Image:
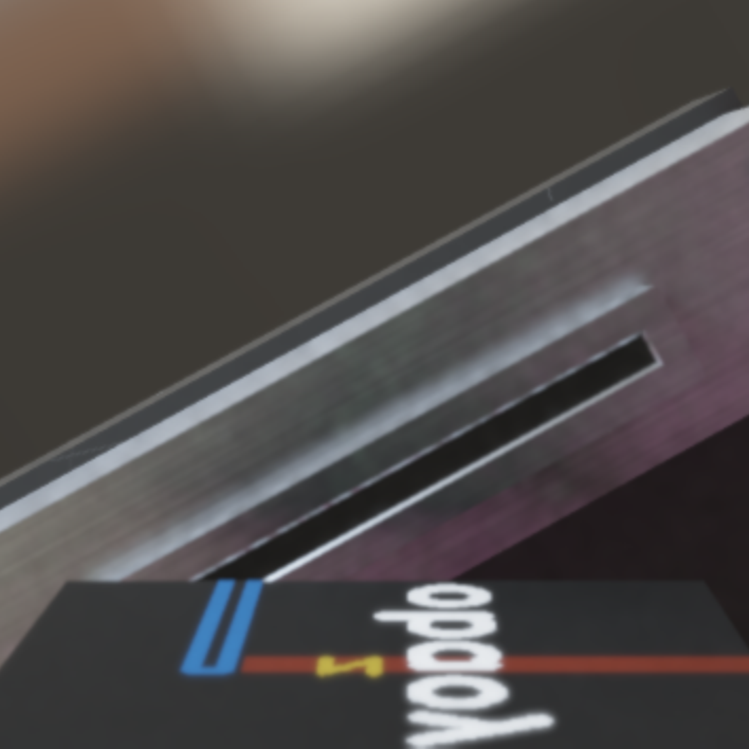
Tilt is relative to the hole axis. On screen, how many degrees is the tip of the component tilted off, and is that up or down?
3°, up

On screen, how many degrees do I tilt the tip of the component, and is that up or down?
3°, down

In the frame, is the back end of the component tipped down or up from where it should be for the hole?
down

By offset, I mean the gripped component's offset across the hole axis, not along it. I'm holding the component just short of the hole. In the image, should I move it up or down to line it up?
up

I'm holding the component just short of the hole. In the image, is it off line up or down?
down

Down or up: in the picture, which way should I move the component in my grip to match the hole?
up

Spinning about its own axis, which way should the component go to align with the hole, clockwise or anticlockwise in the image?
It should go anticlockwise.
